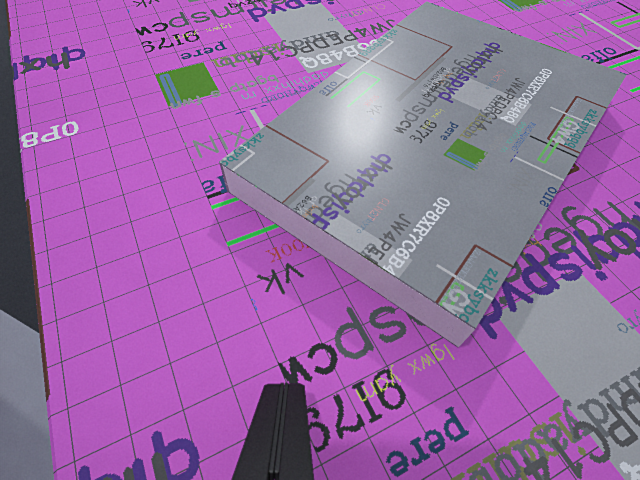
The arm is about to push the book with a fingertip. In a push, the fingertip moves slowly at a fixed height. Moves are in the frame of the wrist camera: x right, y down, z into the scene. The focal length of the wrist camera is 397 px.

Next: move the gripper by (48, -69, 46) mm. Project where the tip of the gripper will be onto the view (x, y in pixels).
(401, 193)

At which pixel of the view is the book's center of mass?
(438, 129)

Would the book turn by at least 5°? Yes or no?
No

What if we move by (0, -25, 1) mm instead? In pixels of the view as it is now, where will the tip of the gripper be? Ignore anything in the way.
(285, 309)

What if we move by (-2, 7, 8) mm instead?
(280, 401)

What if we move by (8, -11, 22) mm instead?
(310, 336)
